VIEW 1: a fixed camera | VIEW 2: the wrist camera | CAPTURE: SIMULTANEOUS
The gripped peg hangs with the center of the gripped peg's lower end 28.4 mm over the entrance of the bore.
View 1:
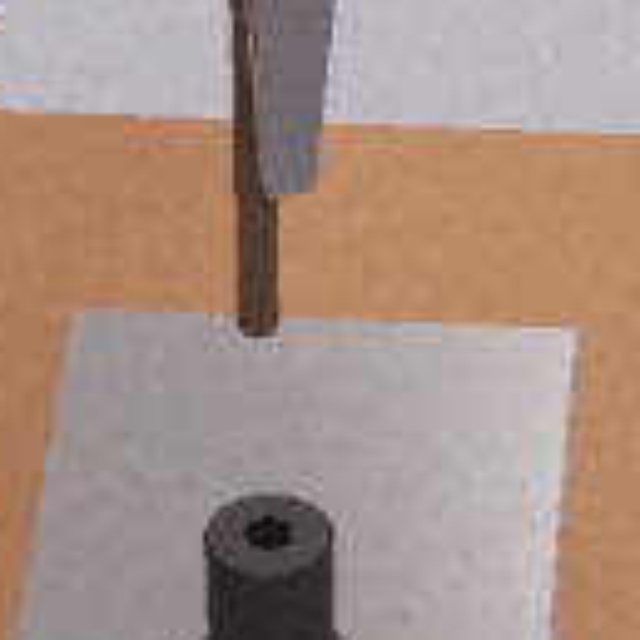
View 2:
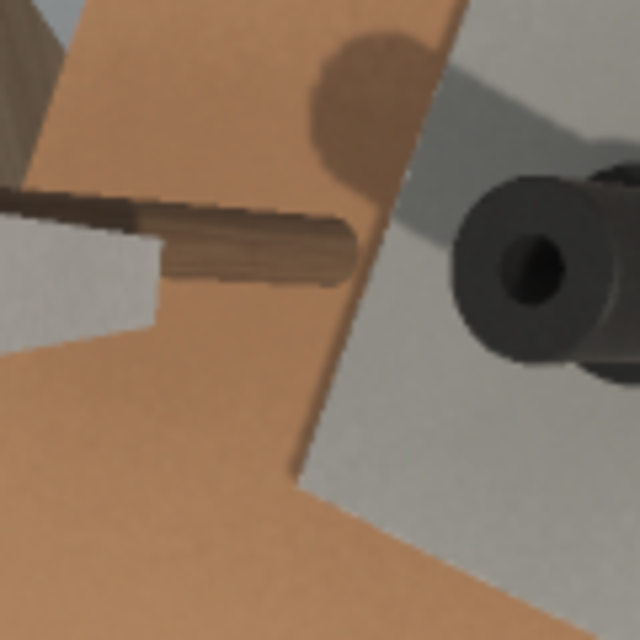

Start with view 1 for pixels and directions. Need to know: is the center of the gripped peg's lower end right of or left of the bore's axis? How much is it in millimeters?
1 mm left
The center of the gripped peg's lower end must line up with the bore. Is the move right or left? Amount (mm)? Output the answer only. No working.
1 mm right
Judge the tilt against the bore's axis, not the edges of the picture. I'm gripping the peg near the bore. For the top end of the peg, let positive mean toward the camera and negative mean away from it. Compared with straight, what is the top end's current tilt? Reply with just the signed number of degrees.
6
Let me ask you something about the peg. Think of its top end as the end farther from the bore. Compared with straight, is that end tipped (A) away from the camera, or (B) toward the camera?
B
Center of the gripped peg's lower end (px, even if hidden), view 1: (258,326)
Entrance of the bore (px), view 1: (269,533)
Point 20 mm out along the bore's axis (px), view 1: (265,388)
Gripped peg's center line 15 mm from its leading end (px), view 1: (256,221)
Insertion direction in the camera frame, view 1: [0.02, 0.72, 0.69]
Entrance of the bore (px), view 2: (531,269)
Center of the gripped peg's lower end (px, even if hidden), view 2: (335,252)
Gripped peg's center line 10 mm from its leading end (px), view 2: (237,245)
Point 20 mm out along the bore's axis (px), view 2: (398,263)
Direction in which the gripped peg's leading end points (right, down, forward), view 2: [0.38, 0.00, 0.93]
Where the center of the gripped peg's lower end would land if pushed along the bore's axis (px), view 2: (532,262)
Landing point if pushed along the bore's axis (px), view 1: (264,533)
